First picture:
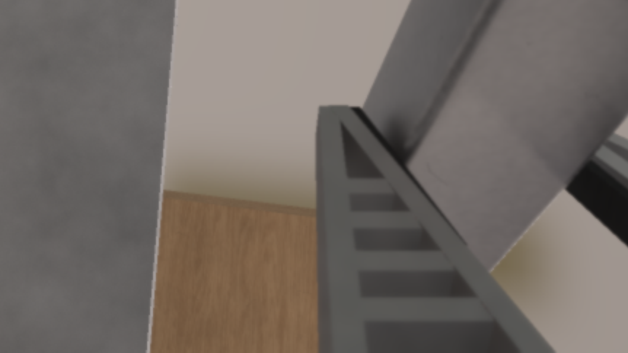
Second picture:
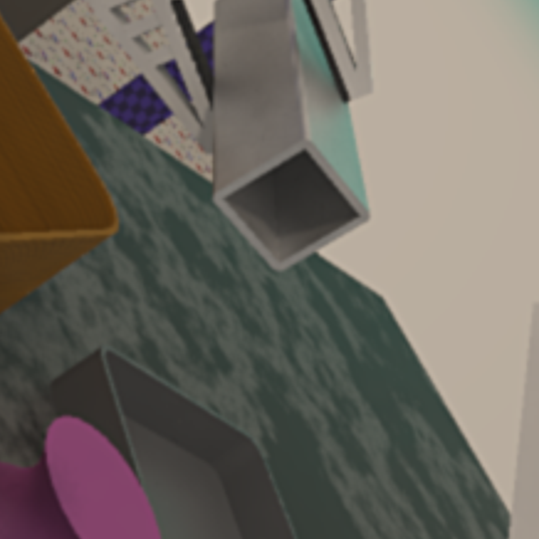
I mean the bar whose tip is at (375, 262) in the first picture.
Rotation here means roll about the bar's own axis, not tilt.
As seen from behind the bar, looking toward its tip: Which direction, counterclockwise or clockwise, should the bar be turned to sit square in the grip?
Counterclockwise
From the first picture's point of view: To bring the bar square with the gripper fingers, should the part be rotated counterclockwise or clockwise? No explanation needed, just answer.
Counterclockwise
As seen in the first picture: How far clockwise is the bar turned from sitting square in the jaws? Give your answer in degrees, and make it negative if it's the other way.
12
